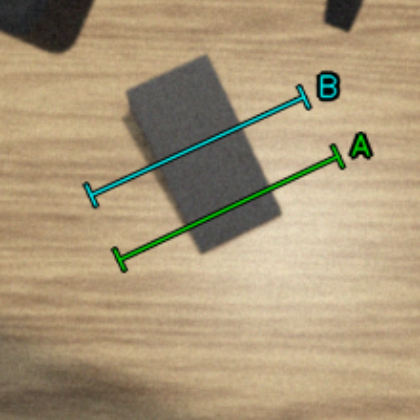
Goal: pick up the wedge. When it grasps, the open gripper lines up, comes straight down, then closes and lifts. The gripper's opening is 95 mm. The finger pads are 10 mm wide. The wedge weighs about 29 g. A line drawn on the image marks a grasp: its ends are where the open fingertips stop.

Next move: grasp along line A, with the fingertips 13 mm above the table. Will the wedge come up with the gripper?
No
